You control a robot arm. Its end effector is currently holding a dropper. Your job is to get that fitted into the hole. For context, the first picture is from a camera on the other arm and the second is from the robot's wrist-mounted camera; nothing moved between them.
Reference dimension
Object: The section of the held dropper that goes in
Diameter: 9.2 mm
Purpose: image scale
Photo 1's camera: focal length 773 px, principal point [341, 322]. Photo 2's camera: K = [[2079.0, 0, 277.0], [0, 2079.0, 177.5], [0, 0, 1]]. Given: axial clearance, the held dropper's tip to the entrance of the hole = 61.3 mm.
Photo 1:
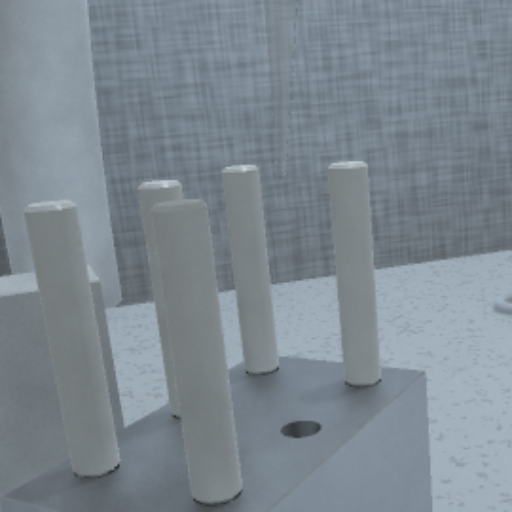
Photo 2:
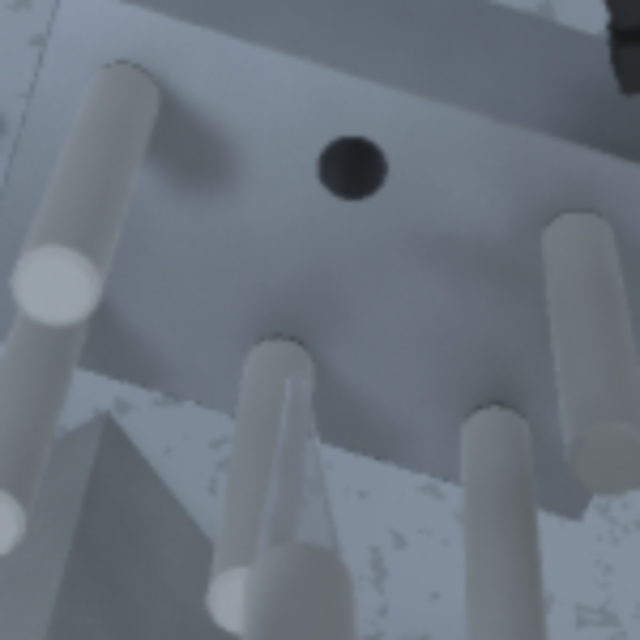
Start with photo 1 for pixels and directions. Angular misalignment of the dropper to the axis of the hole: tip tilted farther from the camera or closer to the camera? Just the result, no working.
farther

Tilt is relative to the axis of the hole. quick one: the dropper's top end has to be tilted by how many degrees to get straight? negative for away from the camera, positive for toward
-4.8°

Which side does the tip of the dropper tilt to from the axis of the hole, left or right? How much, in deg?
left, 5.1°

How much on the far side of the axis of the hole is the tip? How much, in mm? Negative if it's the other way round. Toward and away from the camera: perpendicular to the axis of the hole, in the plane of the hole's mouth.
4.4
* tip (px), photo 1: [281, 177]
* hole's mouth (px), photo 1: [301, 428]
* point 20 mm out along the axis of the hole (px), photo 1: [293, 352]
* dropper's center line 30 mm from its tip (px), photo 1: [280, 40]
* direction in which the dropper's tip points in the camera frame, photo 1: [-0.02, 0.94, 0.35]
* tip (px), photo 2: [297, 376]
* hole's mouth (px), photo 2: [352, 168]
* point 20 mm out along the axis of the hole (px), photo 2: [347, 227]
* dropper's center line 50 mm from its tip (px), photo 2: [298, 585]
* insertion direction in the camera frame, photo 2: [0.06, -0.41, 0.91]
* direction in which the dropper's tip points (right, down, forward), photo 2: [0.01, -0.31, 0.95]
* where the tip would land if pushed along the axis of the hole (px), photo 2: [320, 168]
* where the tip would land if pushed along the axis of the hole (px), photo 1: [304, 421]
